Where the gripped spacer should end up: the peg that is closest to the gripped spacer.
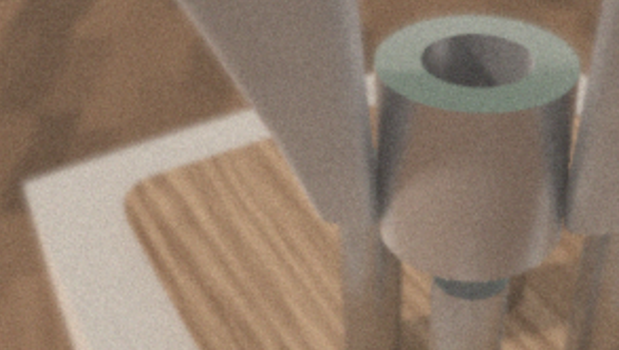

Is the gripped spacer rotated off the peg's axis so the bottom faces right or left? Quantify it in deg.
1 degree right
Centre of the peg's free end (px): x=470, y=273
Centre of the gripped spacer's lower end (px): x=470, y=222
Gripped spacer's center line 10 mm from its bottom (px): x=473, y=141
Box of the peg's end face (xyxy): [432, 247, 509, 299]
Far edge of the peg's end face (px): x=472, y=247
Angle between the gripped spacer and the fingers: 23 degrees
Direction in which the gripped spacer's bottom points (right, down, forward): [-0.05, 0.77, 0.64]
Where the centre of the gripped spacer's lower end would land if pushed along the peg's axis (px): x=466, y=272
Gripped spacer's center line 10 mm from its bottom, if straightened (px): x=476, y=142
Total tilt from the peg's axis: 2 degrees
